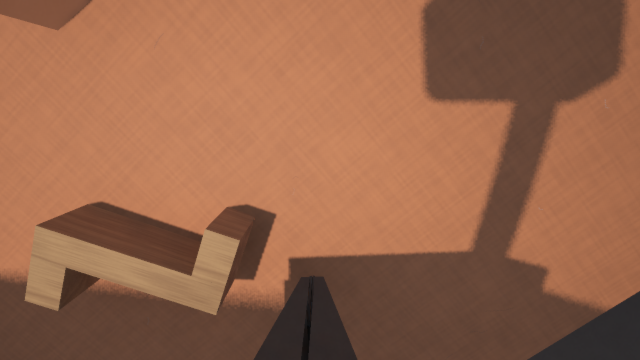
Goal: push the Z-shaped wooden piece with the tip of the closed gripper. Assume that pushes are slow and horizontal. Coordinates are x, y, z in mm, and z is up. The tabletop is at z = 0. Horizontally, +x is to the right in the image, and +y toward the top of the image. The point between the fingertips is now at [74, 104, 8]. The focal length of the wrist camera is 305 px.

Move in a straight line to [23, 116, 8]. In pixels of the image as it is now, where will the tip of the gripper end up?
[212, 263]

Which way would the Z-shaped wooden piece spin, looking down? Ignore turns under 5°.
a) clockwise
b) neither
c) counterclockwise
b

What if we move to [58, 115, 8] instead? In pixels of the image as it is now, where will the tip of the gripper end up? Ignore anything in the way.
[280, 266]
